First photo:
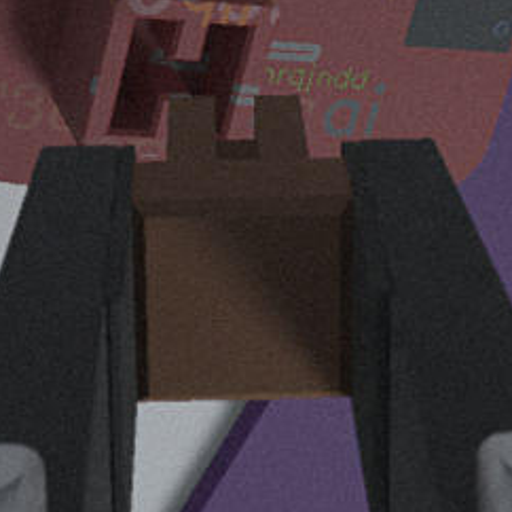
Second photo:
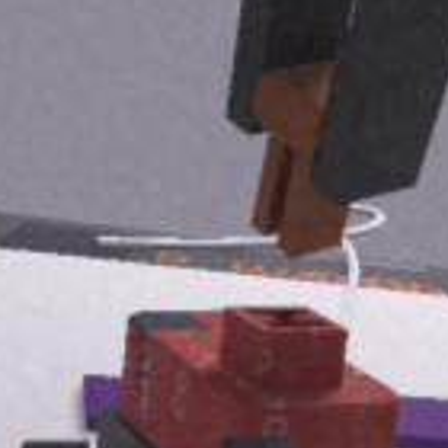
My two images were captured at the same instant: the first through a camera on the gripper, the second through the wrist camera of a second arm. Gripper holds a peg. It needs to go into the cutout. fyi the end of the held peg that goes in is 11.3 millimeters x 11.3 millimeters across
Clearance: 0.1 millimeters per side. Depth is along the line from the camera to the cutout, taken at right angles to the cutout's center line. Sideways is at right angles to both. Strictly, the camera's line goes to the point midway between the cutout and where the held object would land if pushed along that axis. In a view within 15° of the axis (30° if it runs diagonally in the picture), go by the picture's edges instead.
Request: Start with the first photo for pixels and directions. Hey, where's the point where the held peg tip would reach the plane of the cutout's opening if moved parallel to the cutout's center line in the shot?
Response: (181, 79)
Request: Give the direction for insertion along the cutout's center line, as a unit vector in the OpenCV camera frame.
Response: [-0.35, -0.38, 0.86]
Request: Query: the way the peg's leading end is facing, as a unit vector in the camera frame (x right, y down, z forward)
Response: [-0.03, -0.22, 0.97]
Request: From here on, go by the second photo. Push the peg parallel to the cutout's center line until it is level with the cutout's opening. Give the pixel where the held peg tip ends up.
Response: (285, 317)
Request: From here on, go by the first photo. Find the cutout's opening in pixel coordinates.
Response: (180, 79)
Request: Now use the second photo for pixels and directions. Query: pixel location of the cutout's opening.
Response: (285, 317)
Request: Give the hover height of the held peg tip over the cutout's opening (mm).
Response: 15
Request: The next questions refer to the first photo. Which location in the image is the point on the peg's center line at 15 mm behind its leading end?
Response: (238, 226)
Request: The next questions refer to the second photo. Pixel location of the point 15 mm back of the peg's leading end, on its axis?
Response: (312, 160)
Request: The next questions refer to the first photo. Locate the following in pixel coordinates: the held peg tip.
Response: (234, 157)
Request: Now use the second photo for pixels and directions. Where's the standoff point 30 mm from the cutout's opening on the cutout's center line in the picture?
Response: (306, 148)
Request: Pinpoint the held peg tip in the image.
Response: (295, 235)
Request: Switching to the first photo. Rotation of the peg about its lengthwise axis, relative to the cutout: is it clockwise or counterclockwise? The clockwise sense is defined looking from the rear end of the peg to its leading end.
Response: Counterclockwise
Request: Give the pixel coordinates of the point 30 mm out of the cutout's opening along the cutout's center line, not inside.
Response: (299, 253)
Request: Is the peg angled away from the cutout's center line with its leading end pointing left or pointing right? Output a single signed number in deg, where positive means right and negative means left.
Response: 11
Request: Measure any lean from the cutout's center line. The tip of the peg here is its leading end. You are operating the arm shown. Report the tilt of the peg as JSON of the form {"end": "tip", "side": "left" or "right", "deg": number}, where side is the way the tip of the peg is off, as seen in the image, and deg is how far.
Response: {"end": "tip", "side": "right", "deg": 11}
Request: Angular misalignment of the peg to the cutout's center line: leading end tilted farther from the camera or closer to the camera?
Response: Farther
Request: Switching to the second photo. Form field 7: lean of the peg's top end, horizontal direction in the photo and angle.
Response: Right, 5°
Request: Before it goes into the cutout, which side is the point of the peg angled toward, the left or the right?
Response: It's angled toward the left.
